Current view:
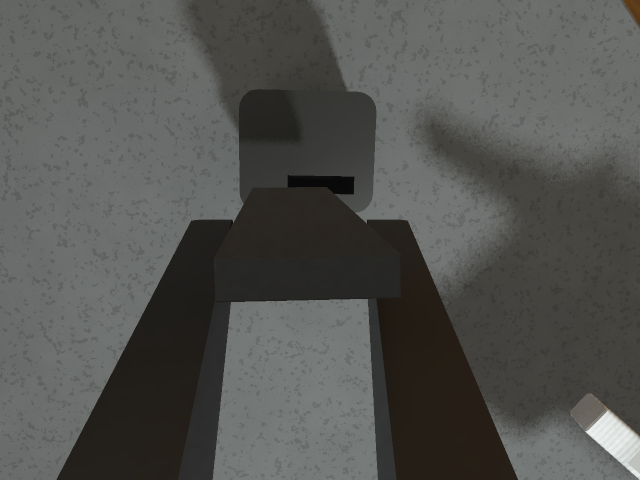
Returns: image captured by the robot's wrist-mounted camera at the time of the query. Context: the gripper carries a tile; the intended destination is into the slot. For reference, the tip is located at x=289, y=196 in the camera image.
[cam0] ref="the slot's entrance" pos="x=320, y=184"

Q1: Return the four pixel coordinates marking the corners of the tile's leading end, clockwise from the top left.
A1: x=252, y=187, x=326, y=186, x=326, y=204, x=253, y=205
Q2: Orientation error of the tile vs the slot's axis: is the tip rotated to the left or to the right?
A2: Left
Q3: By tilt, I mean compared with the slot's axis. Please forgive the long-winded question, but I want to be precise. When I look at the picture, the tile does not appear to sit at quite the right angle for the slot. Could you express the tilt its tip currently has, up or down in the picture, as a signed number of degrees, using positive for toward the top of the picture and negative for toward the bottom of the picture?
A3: -4°
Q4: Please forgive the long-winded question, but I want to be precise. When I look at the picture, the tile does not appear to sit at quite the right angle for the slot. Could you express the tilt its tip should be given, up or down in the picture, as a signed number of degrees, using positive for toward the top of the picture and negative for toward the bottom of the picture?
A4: +4°
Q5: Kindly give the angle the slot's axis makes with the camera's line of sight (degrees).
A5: 8
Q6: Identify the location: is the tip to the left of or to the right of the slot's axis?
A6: Left
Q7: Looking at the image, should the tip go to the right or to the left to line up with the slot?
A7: Right
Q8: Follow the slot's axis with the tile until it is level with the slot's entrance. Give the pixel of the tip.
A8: x=291, y=184
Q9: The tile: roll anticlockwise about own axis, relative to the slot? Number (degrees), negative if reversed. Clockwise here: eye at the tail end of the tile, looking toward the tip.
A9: 1
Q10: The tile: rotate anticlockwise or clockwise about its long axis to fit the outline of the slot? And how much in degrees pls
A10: 1° clockwise
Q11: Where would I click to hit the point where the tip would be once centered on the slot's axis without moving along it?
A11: x=323, y=196
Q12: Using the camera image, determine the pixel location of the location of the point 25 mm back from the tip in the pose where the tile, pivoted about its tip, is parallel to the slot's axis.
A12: x=288, y=212
